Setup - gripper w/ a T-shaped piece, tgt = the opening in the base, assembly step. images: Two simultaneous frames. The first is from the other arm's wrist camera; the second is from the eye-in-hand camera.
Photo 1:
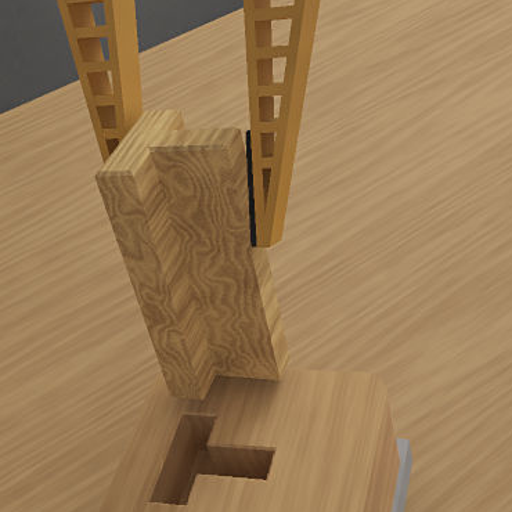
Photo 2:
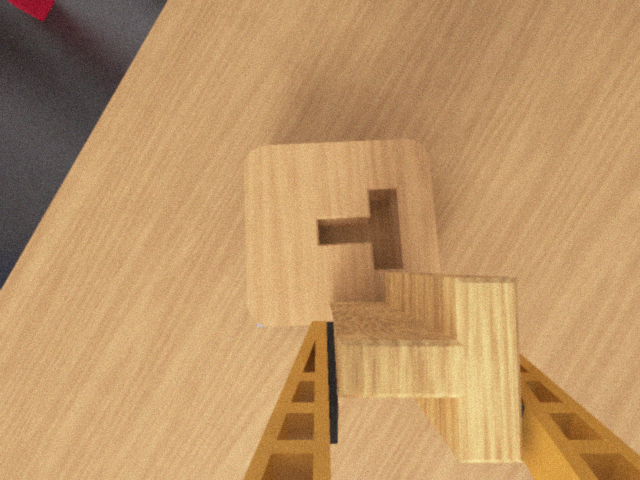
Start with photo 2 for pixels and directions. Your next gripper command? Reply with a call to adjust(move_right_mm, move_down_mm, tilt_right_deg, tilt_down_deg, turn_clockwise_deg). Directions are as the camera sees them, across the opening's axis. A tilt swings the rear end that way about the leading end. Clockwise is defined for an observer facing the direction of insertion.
adjust(-5.0, -43.1, 1, -5, -3)
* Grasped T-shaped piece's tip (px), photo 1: (236, 367)
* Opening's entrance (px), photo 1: (216, 459)
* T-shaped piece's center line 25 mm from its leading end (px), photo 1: (223, 320)
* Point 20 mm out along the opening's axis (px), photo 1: (202, 426)
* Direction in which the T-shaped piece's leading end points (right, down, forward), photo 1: [0.25, 0.73, 0.64]
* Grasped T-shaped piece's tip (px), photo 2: (371, 315)
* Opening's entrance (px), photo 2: (359, 229)
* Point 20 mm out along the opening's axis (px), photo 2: (364, 221)
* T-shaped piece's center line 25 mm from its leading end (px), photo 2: (379, 322)
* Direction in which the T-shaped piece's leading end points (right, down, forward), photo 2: [0.00, 0.07, 1.00]
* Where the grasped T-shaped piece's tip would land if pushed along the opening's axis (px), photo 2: (370, 315)
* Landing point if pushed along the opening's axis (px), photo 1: (238, 373)
